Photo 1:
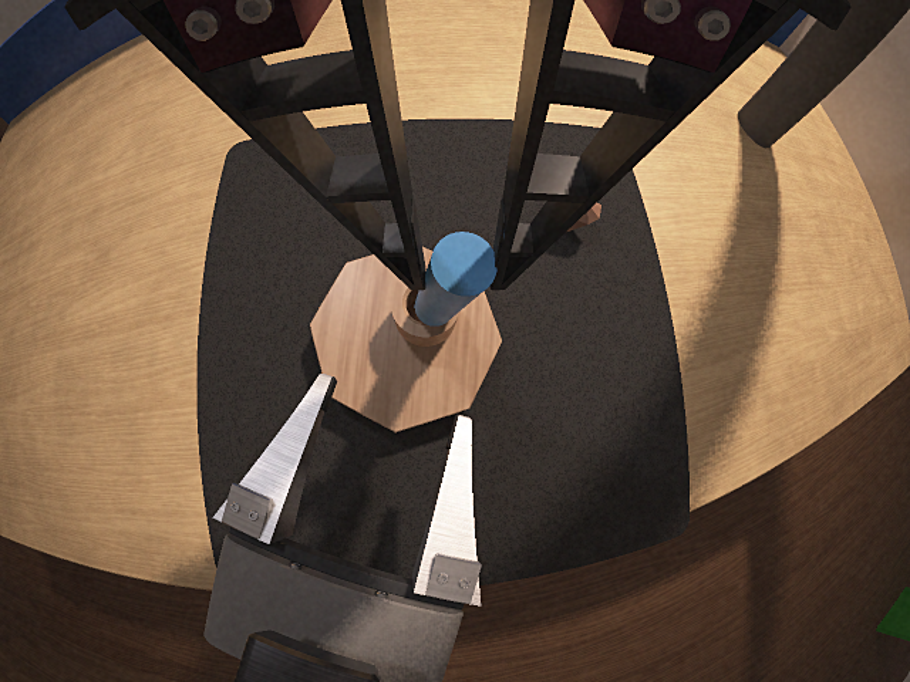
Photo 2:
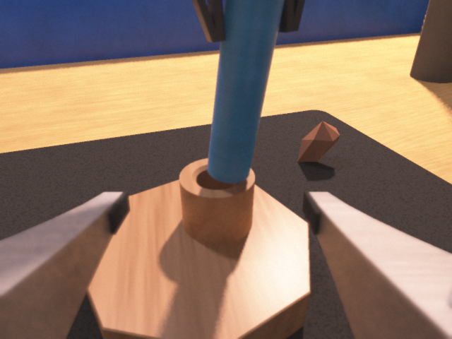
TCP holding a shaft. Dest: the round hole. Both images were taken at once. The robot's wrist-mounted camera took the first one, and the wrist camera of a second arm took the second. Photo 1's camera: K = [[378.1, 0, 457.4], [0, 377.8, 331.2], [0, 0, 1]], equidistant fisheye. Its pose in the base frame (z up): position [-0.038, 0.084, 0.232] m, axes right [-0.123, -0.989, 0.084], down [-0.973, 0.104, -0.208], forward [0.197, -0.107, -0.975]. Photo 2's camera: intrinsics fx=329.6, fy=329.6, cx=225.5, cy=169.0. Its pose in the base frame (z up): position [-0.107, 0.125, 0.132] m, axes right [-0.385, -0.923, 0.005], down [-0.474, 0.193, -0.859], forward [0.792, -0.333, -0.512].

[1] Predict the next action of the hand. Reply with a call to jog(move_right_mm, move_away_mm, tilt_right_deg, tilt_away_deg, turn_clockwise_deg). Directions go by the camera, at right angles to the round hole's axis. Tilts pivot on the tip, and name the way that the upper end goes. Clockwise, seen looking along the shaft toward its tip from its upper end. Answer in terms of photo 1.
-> jog(-4.6, 3.1, -5, 6, 0)
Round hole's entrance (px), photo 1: (425, 302)
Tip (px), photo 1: (434, 306)
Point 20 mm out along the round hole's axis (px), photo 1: (425, 290)
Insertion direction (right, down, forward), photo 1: [-0.08, 0.21, 0.97]
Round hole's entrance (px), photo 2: (217, 175)
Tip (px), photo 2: (228, 170)
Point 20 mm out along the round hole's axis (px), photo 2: (216, 137)
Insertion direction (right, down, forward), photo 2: [-0.01, 0.86, 0.51]
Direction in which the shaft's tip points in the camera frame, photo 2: [-0.12, 0.81, 0.58]
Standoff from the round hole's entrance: 4.3 mm
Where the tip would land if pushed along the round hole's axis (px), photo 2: (228, 177)
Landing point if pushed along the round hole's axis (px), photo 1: (434, 308)

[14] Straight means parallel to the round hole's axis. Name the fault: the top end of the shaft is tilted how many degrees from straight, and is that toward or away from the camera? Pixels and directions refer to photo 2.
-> 5 degrees toward the camera
